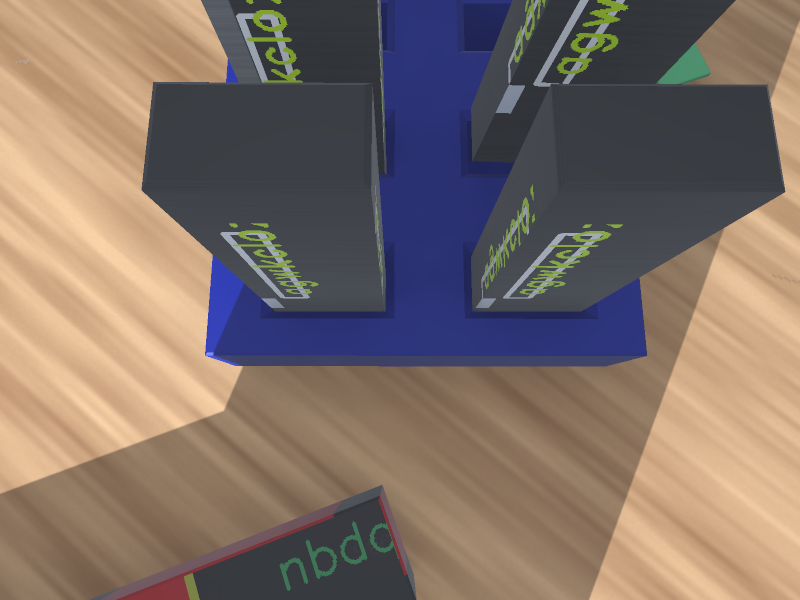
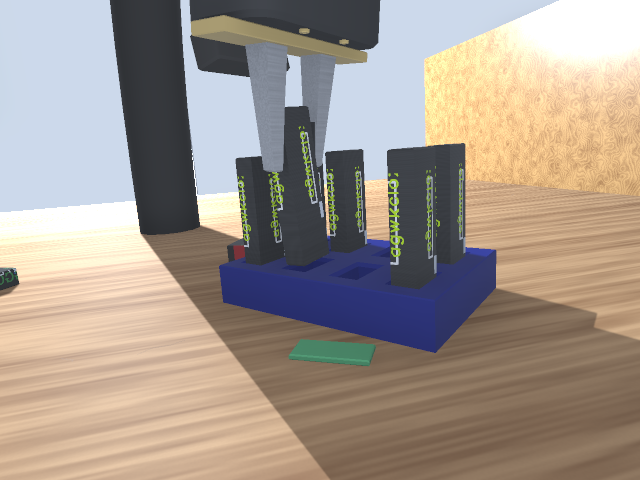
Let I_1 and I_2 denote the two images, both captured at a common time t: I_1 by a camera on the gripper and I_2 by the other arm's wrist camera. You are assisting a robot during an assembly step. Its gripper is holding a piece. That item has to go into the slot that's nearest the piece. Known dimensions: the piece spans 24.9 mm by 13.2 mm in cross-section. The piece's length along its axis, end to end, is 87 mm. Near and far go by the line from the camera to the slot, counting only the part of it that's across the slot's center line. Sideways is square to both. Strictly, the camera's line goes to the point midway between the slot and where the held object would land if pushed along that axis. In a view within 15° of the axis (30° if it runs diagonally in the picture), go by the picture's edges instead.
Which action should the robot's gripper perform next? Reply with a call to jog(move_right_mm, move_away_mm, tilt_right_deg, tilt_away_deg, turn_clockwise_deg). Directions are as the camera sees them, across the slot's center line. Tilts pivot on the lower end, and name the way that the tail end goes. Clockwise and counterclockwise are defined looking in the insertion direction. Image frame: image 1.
jog(0.3, 0.0, -4, 2, 0)
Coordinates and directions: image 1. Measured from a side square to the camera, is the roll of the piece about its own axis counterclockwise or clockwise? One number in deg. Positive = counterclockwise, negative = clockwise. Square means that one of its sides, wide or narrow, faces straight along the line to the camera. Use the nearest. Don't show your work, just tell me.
32.3
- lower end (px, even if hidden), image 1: (523, 137)
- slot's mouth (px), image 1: (522, 143)
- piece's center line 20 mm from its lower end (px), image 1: (552, 92)
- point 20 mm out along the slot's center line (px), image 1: (544, 94)
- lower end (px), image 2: (308, 259)
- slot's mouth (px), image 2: (308, 263)
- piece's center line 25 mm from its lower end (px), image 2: (302, 218)
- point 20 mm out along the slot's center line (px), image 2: (306, 230)
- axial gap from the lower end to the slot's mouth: 0.002 m
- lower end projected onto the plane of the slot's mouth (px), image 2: (308, 263)
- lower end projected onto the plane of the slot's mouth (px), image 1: (521, 142)
